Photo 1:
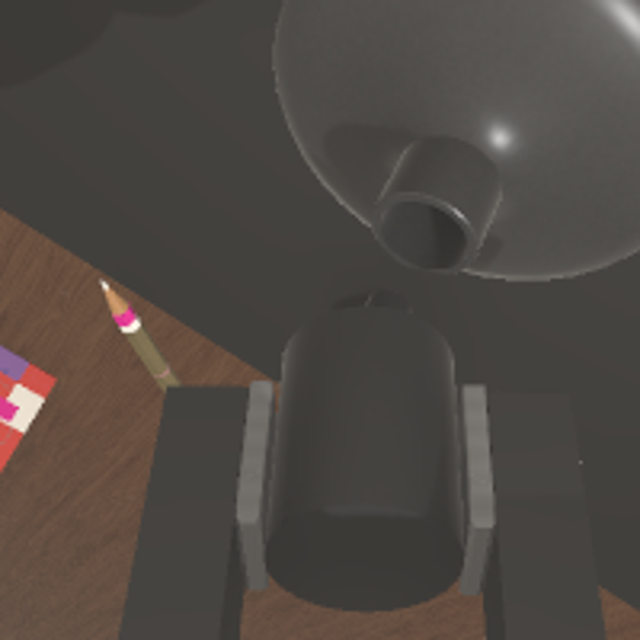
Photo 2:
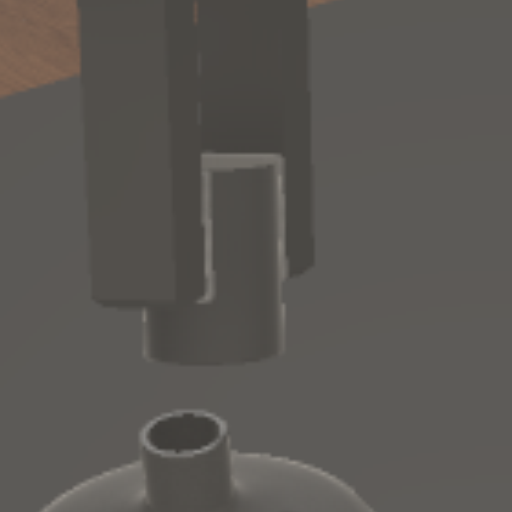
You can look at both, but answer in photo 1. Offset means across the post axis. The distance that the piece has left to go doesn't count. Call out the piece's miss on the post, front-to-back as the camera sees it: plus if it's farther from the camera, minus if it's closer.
+6.9 mm
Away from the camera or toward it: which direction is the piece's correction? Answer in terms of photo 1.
Toward the camera.
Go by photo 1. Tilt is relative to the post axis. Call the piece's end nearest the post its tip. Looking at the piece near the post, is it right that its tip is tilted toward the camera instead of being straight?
No
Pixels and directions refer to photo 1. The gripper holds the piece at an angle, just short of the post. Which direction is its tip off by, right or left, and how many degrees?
Left, 17 degrees
